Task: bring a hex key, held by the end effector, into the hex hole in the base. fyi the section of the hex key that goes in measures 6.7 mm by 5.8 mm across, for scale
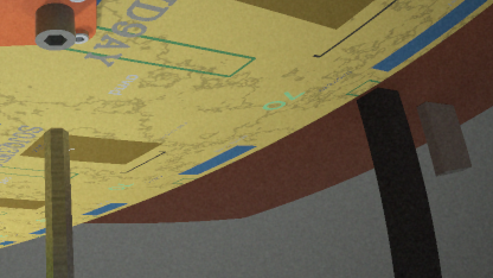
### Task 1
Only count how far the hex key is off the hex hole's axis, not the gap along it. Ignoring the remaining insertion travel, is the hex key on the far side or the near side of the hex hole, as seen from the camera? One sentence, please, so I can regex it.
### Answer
It is on the far side.
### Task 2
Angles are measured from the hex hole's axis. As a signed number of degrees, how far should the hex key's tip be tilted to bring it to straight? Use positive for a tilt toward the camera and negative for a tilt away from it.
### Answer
+3°
